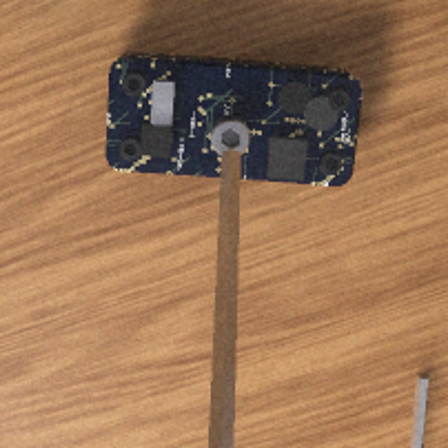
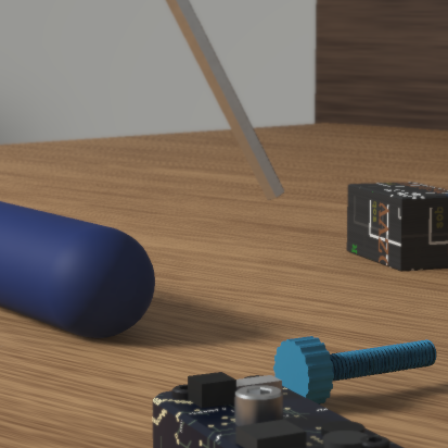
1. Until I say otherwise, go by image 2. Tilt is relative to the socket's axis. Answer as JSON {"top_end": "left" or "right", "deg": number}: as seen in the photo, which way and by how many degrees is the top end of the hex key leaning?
{"top_end": "left", "deg": 26.0}
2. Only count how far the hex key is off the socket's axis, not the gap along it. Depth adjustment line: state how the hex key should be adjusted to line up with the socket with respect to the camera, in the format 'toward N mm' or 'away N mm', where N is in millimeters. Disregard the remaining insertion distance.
toward 3 mm
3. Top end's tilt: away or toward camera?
toward
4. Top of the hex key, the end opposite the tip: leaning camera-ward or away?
Camera-ward
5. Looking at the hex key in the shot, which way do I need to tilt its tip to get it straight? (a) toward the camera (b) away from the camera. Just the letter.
a
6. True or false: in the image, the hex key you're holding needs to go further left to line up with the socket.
True
